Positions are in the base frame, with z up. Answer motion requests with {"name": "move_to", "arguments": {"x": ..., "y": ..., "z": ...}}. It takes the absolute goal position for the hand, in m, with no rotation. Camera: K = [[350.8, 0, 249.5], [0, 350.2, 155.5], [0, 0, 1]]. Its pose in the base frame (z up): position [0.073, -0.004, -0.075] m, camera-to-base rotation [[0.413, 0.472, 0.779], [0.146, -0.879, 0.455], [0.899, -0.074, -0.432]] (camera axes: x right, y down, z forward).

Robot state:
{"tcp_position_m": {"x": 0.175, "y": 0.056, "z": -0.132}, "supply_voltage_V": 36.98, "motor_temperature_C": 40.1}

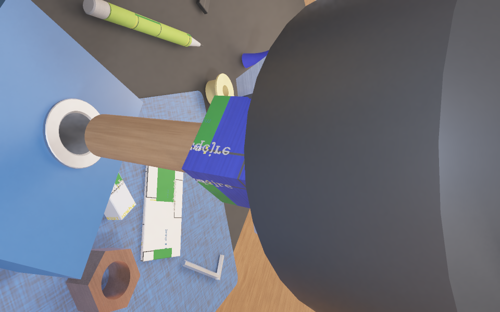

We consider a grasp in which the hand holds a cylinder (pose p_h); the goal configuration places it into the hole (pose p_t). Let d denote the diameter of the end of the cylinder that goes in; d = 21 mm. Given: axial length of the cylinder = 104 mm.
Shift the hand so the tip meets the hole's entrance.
{"name": "move_to", "arguments": {"x": 0.174, "y": 0.058, "z": -0.149}}
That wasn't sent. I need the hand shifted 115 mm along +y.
{"name": "move_to", "arguments": {"x": 0.175, "y": 0.171, "z": -0.132}}
